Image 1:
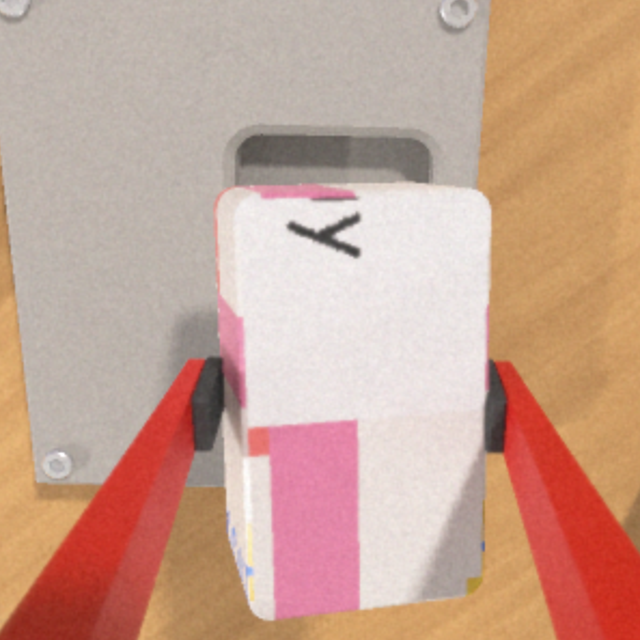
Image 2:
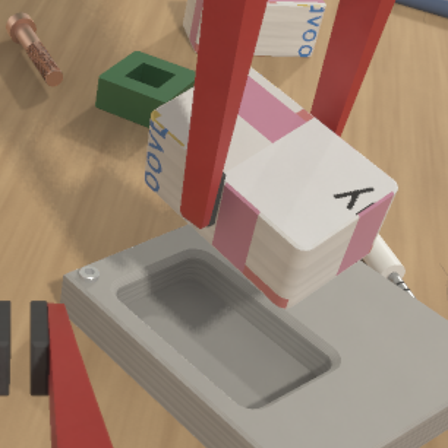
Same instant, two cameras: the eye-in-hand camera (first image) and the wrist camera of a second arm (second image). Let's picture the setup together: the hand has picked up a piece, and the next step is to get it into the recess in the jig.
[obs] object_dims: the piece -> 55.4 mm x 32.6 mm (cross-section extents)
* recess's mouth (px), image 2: [222, 322]
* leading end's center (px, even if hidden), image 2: [253, 213]
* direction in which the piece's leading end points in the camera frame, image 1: [-0.23, -0.22, 0.95]
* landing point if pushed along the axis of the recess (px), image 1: [332, 291]
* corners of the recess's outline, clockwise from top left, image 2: [110, 286], [198, 249], [341, 359], [250, 409]
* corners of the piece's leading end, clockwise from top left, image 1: [217, 191], [426, 186], [425, 526], [232, 546]

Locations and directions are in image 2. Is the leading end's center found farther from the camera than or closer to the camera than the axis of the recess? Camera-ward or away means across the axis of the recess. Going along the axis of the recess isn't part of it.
closer

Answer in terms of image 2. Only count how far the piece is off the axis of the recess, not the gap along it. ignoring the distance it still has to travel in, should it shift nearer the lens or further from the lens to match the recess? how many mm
further from the lens, 0.7 mm
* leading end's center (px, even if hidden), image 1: [327, 369]

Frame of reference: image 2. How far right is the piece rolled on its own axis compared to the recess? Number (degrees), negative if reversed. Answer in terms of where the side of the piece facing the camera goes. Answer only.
1

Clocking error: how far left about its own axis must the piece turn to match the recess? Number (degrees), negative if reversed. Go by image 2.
1
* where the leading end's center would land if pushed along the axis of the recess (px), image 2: [224, 323]
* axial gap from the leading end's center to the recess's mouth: 3.95 cm
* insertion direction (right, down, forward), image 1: [0.01, -0.38, 0.93]
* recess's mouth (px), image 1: [331, 296]
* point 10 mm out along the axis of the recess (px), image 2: [229, 295]

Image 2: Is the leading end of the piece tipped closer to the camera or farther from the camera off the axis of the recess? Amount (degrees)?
16° farther

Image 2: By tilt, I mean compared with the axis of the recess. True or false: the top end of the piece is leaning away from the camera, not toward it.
False
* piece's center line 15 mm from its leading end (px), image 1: [350, 392]

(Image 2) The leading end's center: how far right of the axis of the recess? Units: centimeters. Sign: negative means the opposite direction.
0.06

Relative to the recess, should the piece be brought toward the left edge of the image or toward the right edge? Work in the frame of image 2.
It should be brought toward the left edge.
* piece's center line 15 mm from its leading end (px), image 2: [263, 175]

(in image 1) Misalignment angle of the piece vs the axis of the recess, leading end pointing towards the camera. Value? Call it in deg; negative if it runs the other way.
-10
